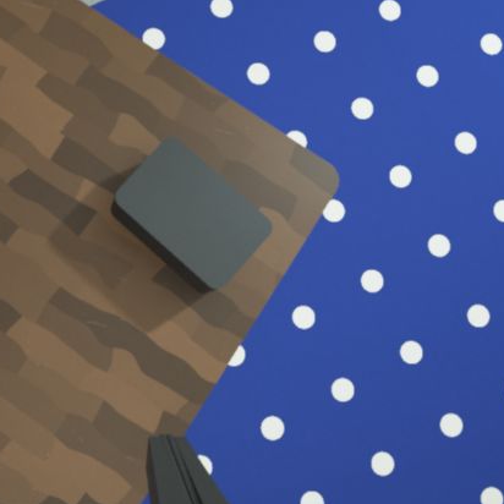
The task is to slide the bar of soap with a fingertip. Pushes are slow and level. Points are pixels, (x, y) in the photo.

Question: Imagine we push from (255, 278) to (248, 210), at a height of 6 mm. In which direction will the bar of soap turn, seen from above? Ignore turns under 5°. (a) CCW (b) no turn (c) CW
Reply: a
